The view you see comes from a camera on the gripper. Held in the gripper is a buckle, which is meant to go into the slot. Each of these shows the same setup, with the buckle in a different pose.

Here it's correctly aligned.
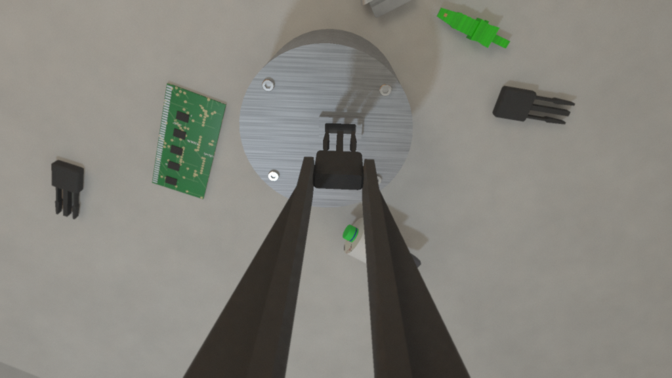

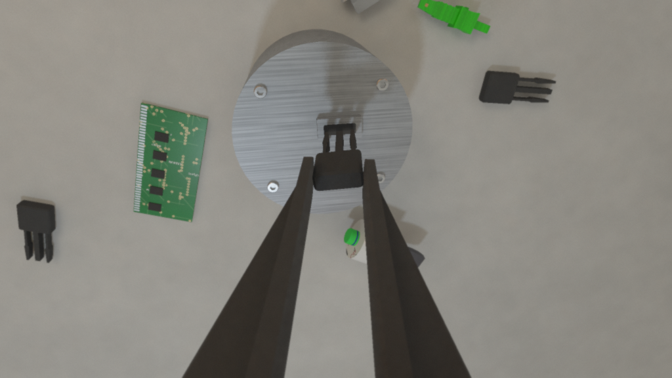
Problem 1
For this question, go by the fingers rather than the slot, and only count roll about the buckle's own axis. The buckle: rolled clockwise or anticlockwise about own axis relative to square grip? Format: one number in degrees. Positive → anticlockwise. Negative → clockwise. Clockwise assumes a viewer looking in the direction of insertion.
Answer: 9
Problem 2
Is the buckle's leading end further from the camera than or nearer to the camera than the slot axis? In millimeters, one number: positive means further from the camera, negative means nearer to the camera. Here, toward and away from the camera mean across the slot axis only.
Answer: 2.3
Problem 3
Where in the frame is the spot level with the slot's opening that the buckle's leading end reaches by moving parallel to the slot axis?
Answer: (339, 133)

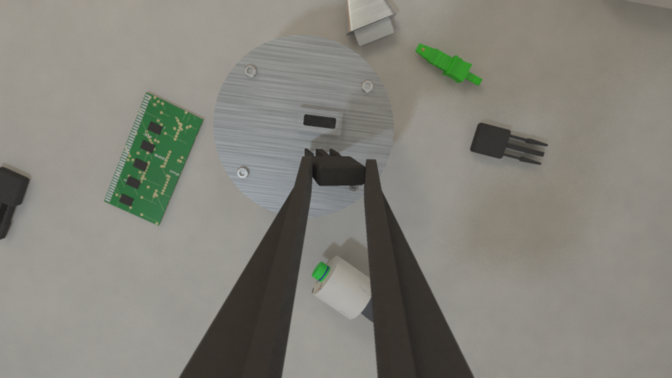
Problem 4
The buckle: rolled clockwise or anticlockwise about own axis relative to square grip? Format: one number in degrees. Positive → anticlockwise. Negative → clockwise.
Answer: 0
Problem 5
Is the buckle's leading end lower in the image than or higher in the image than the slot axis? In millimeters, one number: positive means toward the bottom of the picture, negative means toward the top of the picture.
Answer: 16.6
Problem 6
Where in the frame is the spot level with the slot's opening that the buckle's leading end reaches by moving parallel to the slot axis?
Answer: (318, 153)

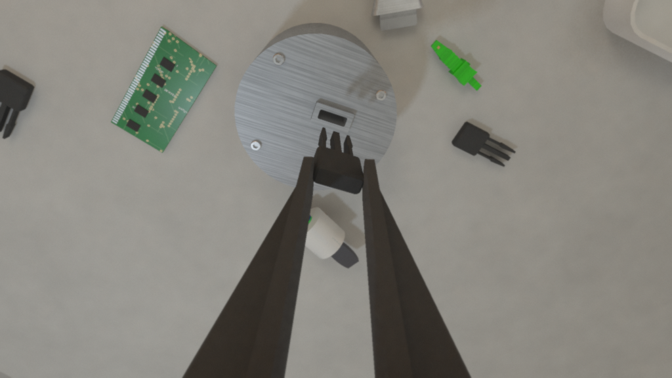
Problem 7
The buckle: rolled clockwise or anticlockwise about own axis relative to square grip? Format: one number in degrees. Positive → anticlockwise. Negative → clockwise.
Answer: -17
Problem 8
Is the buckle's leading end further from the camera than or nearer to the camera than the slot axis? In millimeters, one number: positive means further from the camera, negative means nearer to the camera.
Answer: 0.0
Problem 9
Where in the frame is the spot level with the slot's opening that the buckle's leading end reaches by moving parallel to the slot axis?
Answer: (332, 118)

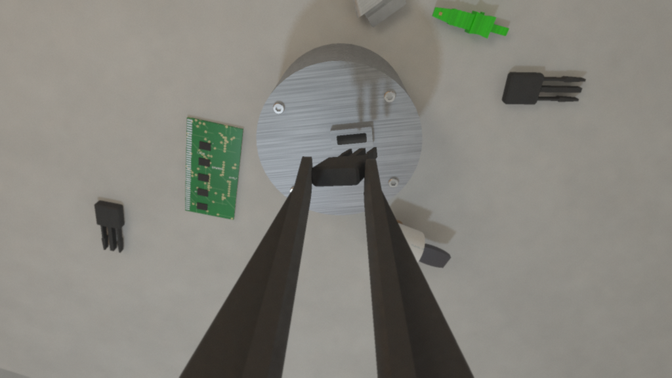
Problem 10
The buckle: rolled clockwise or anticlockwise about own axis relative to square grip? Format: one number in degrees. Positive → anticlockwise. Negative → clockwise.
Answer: 10
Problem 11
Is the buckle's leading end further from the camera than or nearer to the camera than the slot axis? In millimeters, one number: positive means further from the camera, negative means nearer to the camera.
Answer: 0.9
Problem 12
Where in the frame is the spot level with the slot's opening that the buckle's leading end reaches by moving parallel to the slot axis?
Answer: (361, 139)
